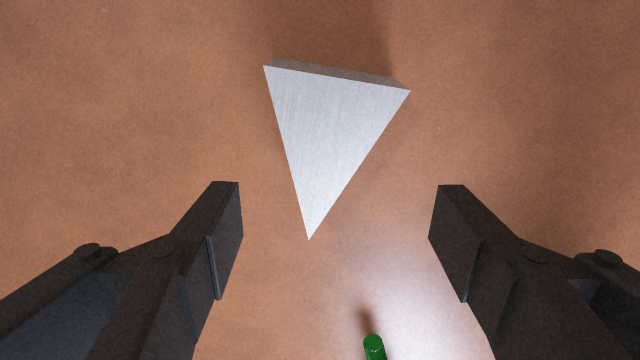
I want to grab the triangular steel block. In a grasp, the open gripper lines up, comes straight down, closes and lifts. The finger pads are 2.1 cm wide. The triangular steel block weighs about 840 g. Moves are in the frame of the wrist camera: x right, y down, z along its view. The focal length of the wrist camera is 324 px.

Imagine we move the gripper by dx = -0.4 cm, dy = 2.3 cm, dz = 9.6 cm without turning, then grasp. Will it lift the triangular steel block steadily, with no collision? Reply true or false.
false

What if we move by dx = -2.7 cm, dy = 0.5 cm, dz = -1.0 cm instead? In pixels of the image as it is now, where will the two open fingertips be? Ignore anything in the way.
[143, 229] and [355, 232]

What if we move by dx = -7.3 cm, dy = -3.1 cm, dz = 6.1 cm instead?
[128, 138] and [250, 140]

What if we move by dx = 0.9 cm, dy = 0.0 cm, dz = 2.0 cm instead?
[275, 205] and [436, 208]

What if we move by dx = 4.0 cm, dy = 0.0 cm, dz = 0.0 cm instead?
[362, 209] and [552, 212]

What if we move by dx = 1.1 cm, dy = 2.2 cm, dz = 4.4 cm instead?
[287, 248] and [422, 250]

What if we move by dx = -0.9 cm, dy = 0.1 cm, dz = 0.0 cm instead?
[215, 213] and [406, 215]

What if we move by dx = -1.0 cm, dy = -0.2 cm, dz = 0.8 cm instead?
[218, 202] and [395, 204]
